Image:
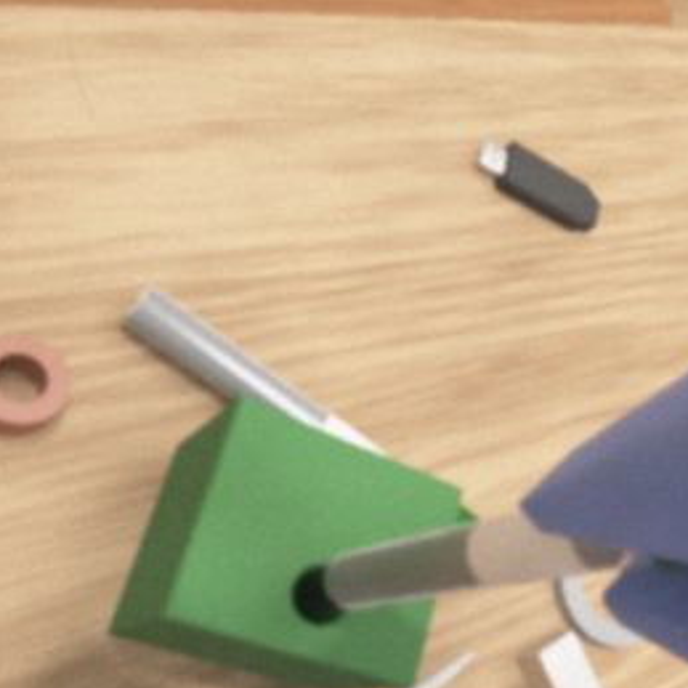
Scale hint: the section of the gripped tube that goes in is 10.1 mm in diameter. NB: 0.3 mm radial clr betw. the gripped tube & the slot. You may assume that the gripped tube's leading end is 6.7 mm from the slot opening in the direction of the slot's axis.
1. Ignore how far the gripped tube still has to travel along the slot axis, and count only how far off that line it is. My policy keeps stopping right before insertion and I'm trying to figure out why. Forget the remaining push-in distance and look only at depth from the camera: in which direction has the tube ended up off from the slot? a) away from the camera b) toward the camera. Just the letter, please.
a
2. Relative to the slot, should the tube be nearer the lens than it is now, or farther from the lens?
Nearer
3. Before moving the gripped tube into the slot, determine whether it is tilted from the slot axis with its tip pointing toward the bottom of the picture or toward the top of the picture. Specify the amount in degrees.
2° up
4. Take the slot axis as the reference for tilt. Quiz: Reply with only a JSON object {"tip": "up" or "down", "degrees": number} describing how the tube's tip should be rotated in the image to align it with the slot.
{"tip": "down", "degrees": 2}
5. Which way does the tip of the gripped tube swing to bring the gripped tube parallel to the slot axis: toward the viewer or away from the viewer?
Away
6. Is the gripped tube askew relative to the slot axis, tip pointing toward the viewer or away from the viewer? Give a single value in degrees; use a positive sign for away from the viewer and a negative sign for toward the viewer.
-4
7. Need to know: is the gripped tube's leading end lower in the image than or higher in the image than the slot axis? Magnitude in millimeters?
1 mm higher
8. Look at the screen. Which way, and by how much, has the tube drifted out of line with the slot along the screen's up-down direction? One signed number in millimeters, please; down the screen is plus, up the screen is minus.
-1 mm
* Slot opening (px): (321, 595)
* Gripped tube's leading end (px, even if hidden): (348, 580)
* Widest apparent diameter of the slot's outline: 59 px
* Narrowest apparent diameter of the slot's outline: 57 px
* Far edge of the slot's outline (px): (349, 588)
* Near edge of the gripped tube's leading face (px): (325, 586)
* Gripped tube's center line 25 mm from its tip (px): (423, 566)
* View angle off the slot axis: 23°
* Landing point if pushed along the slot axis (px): (333, 584)
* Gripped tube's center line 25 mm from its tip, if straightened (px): (413, 563)
